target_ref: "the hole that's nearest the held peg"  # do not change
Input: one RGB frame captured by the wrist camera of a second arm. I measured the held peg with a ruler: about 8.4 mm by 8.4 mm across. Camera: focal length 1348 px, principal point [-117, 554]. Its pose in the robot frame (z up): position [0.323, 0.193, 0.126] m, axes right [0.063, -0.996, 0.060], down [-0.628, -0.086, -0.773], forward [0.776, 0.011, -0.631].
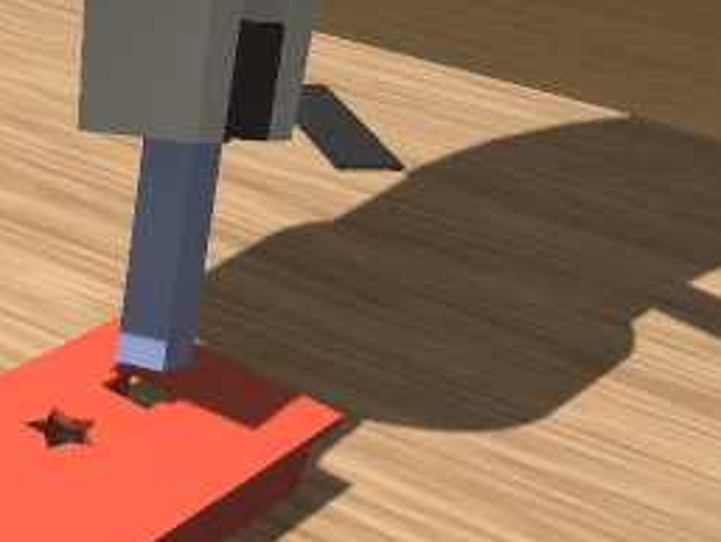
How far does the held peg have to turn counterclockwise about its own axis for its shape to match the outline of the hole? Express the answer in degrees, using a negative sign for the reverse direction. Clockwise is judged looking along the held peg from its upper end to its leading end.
-2.5
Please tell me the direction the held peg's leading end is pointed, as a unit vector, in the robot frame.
[-0.31, -0.02, -0.95]
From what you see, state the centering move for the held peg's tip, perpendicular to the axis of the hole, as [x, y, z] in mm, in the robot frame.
[0.1, 1.1, 0.0]
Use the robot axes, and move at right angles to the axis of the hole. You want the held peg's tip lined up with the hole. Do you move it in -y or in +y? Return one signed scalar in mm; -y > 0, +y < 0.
-1
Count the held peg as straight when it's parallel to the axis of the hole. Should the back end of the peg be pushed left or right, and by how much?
Right, 4.4°
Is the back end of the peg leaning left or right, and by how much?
Left, 4.4°
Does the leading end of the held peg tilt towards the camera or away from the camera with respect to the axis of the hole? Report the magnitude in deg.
Towards, 17.5°
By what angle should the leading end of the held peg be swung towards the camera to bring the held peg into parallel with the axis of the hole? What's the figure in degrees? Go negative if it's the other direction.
-17.5
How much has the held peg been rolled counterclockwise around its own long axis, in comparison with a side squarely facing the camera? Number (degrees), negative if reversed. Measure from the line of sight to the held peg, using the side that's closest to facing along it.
-30.0
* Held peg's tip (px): [153, 362]
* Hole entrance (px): [141, 386]
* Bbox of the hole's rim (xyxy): [101, 365, 180, 407]
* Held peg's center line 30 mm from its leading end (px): [180, 164]
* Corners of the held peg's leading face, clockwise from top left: [115, 360], [144, 354], [190, 364], [162, 371]
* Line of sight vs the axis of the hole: 59.3°
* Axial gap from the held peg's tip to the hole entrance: 4 mm
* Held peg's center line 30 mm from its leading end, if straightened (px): [192, 180]
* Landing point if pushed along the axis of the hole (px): [148, 386]
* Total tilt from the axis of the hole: 18.0°
